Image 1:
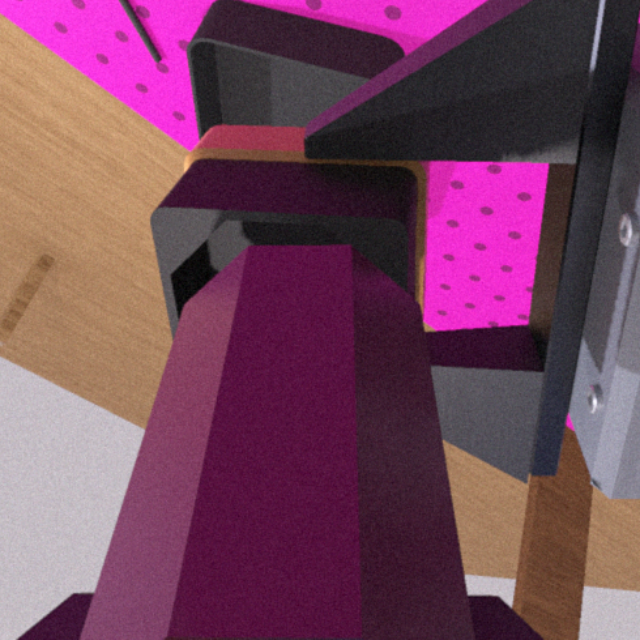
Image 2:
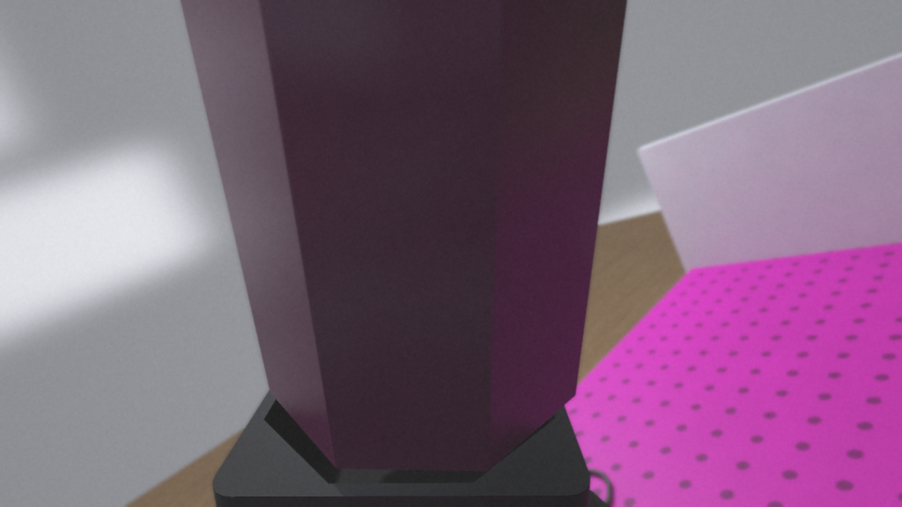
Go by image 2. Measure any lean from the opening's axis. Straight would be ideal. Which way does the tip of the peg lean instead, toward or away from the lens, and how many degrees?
Away from the lens, 9°
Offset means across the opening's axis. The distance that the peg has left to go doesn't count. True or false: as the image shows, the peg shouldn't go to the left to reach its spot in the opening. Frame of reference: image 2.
False
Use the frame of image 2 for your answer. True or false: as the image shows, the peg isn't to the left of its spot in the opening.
True
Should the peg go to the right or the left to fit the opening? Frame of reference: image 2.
It should go to the left.
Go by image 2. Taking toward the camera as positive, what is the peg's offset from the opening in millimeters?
5.4 mm
